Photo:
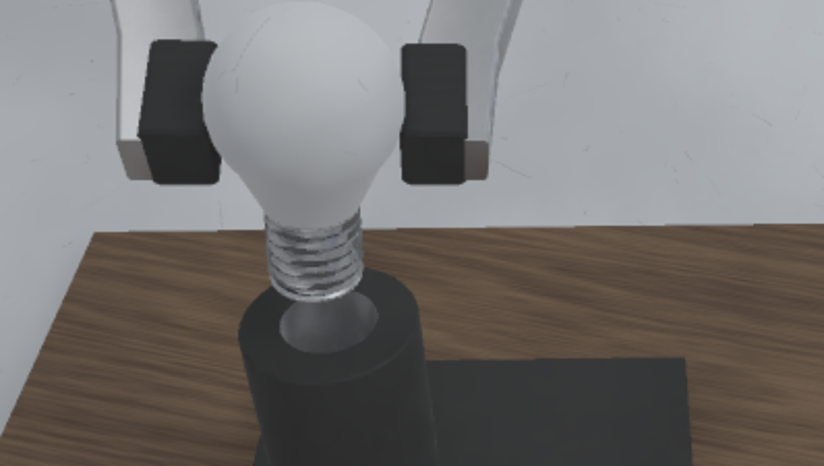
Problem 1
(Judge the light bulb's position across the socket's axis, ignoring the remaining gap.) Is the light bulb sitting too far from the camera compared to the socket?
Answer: No
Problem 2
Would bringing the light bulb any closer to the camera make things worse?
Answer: Yes
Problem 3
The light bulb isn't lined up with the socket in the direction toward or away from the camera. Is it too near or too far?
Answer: Too near
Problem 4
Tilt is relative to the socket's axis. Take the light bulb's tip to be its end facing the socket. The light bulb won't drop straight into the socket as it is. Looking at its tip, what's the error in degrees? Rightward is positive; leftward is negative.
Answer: -5°
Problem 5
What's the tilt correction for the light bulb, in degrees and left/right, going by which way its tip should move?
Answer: 5° right
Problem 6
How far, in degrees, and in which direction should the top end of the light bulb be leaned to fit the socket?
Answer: 5° to the left
